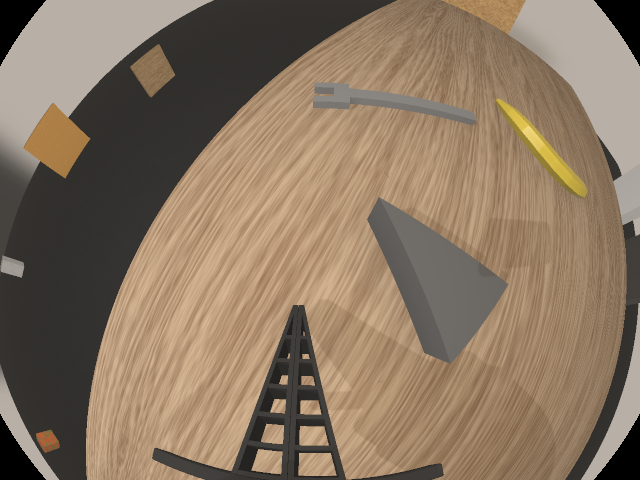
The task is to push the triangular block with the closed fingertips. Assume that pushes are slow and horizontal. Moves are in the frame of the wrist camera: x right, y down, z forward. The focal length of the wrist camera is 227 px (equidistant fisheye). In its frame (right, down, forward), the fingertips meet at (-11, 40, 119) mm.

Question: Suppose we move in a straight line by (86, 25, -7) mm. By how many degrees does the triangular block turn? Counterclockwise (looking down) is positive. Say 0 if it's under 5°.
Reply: 18

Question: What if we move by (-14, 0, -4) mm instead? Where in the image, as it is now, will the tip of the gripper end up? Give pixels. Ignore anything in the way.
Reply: (272, 315)

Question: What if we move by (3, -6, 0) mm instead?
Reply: (305, 302)

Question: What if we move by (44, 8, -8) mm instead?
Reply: (380, 331)

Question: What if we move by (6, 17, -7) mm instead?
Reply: (309, 347)
